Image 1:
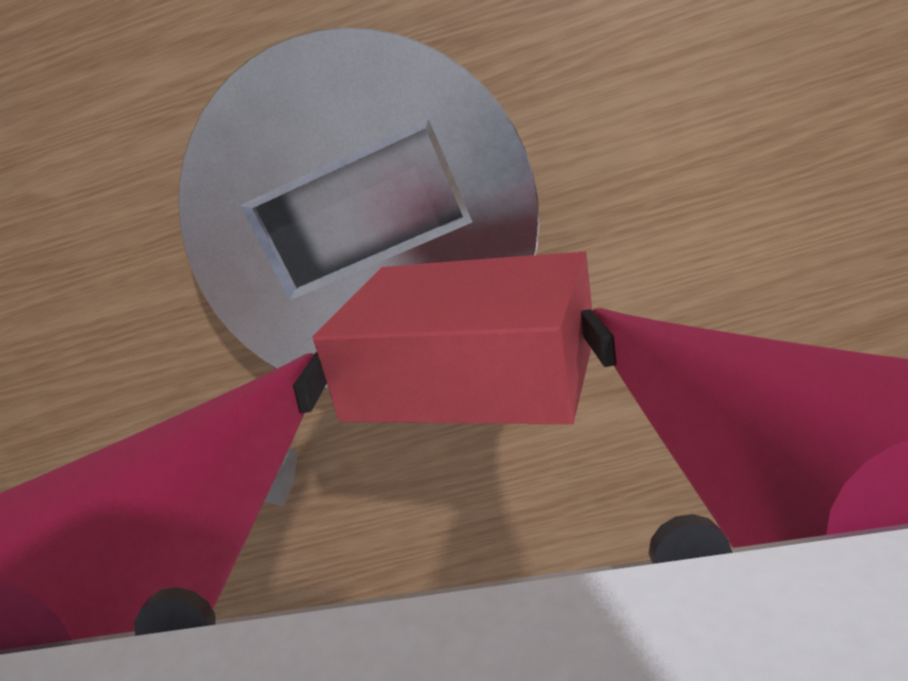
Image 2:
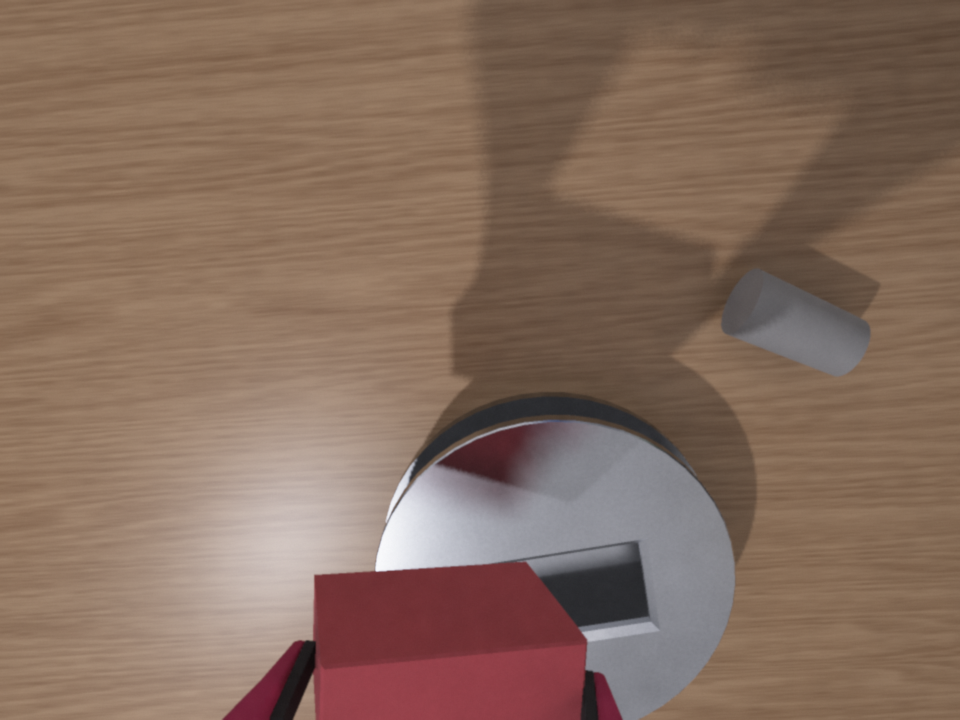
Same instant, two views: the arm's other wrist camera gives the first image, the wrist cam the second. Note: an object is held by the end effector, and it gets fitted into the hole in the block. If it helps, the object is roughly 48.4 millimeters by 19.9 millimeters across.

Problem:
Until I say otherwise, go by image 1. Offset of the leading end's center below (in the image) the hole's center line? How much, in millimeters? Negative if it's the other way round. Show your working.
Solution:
Leading end at (486, 298), hole at (355, 213)
Gap along the axis ≈ 36.5 mm
Pushed straight in, it lands at (487, 265)
Its miss has a component of 50.9 px toward the bottom of the picture
Scale that way ≈ 3.52 px/mm
Offset = 50.9 / 3.52 = 14.5 mm
Final answer: 14.5

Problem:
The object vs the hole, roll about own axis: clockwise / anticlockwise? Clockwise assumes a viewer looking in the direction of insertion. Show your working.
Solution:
Across its leading end, its midline runs from (394, 303) to (588, 292)
Matched to the hole, that would run from (401, 324) to (582, 268)
So it's rolled about 14° clockwise
Final answer: Clockwise

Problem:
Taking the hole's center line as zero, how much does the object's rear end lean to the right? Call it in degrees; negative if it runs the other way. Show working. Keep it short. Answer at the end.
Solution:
Leading end at (486, 298)
30 mm back along its center line: (448, 362)
If it were straight, that would be at (484, 338)
The difference has a component of 36.1 px to the left
At about 5.17 px/mm, that's 36.1 / 5.17 = 7.0 mm
Its rear end leans asin(7.0 / 30) = 13° that way, so its leading end points to the right
Final answer: -13

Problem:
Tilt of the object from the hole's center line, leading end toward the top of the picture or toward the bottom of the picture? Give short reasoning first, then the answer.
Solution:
Leading end at (486, 298)
30 mm back along its center line: (448, 362)
If it were straight, that would be at (484, 338)
The difference has a component of 26.4 px toward the bottom of the picture
At about 4.89 px/mm, that's 26.4 / 4.89 = 5.4 mm
Its rear end leans asin(5.4 / 30) = 10° that way, so its leading end points toward the top of the picture
Final answer: Up

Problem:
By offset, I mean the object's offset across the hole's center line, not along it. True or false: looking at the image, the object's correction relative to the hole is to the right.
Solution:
False

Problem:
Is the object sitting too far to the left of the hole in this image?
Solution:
No
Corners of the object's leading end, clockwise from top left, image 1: (385, 268), (584, 252), (592, 330), (402, 337)
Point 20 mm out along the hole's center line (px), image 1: (340, 224)
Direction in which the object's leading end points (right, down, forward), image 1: [0.29, -0.47, 0.84]
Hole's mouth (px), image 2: (551, 601)
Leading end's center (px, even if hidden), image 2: (422, 608)
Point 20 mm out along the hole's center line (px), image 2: (557, 647)
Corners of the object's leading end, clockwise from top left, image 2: (316, 575), (523, 562), (518, 638), (315, 657)
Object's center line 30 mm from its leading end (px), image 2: (450, 683)
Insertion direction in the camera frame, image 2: [0.01, -0.26, 0.97]
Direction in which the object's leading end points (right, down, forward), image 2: [-0.26, -0.13, 0.96]
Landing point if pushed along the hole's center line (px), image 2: (434, 529)
